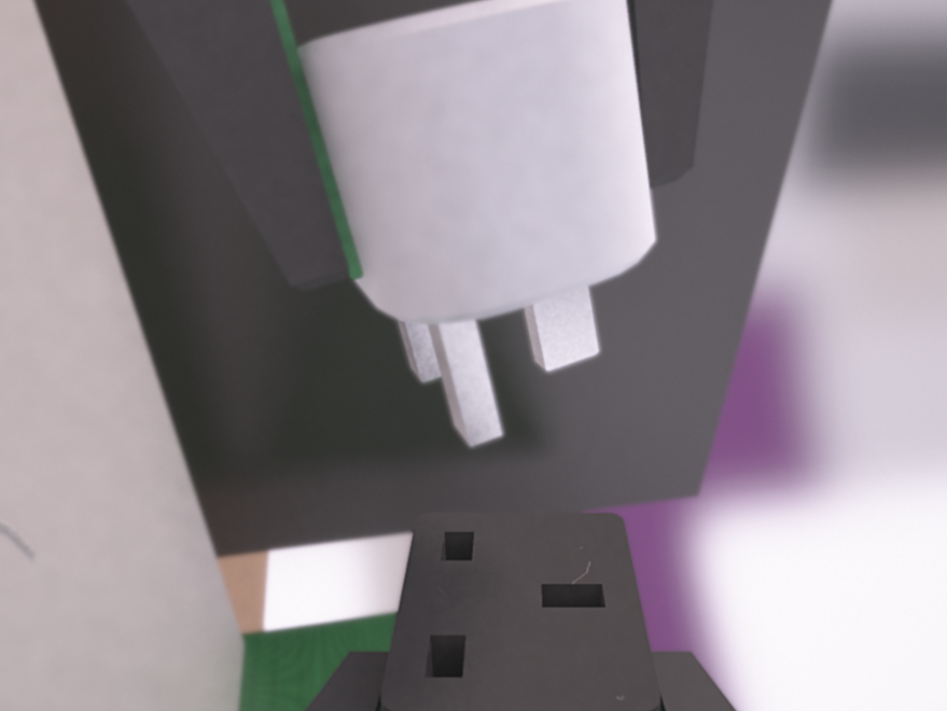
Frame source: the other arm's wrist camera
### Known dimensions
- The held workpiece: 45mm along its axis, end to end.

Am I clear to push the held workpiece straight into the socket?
No. Swing the held workpiece's back end 11° right, pivoting on its tip. Roll it 22° clockwise, as seen from its back end. Shift the held workpiece 9.3 mm closer to the camera. Then slide it straight in.
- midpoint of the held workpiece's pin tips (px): (517,377)
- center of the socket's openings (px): (519,595)
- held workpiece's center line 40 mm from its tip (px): (448,63)
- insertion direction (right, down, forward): [0.01, 0.90, 0.44]
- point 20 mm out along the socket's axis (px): (518,476)
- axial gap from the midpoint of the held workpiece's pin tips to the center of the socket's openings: 29.8 mm
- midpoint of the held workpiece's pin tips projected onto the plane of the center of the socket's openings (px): (518,552)
